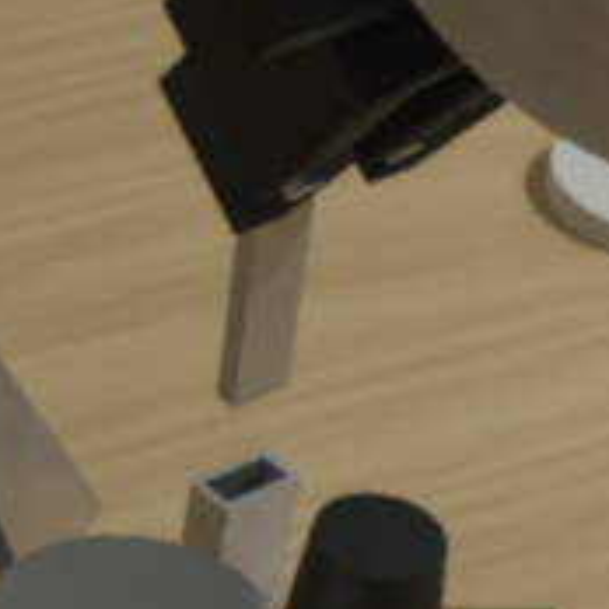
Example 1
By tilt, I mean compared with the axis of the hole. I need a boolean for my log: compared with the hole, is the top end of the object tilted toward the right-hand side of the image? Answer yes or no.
no
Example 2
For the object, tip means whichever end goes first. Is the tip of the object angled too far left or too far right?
Too far right
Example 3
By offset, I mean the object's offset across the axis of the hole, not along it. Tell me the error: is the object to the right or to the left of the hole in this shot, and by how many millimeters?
To the left, 1.2 millimeters
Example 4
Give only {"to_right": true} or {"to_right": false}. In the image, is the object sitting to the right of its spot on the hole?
{"to_right": false}
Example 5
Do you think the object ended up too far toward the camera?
No
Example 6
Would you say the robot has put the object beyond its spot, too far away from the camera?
Yes
